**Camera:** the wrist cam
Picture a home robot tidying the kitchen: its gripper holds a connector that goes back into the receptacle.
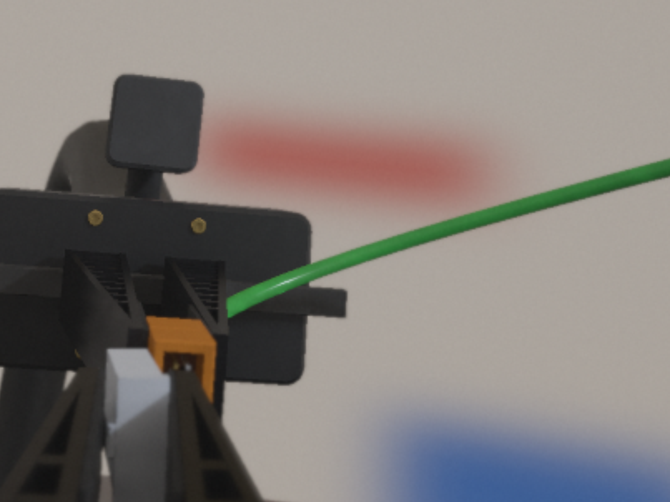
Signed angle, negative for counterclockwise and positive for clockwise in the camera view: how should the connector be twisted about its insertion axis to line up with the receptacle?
2°

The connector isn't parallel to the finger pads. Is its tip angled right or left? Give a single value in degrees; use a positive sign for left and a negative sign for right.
6

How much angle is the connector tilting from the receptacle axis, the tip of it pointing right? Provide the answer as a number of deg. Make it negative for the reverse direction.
-4

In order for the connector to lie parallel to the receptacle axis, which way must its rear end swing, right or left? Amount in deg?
4 deg left

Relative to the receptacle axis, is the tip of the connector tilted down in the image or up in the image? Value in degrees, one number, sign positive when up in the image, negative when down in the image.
-1

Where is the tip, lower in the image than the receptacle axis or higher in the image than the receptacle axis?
Higher
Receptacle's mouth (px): (180, 400)
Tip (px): (124, 396)
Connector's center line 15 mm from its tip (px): (134, 421)
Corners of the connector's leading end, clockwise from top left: (107, 348), (146, 348), (142, 444), (102, 444)
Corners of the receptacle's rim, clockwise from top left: (163, 350), (204, 353), (197, 450), (156, 448)
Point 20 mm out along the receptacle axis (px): (194, 438)

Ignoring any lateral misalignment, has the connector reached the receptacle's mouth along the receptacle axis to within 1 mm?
Yes
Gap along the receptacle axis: 0 mm
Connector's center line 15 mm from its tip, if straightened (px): (127, 423)
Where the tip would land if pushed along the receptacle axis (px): (124, 395)
